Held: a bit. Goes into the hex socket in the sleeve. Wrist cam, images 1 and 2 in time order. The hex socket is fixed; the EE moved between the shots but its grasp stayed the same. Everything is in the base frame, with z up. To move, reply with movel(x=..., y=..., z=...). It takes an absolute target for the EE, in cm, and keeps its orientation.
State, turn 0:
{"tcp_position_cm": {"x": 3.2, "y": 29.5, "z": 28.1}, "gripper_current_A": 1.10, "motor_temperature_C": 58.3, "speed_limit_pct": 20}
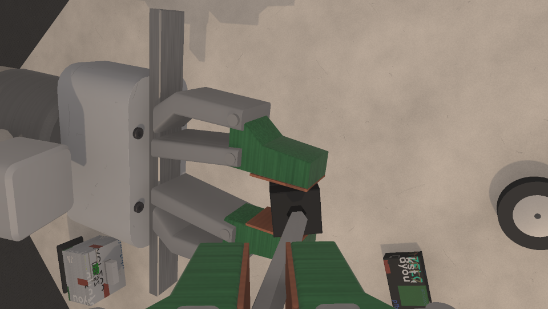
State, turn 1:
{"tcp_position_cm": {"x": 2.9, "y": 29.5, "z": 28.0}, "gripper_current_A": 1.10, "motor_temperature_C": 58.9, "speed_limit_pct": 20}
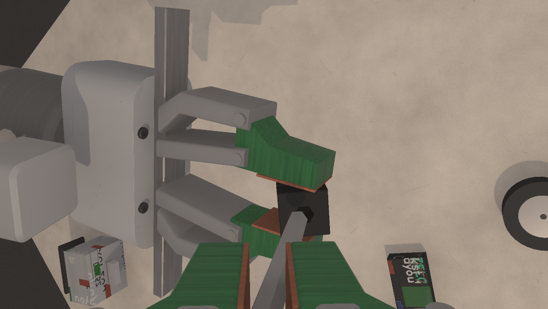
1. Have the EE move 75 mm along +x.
movel(x=10.4, y=29.5, z=28.0)

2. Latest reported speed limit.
20%
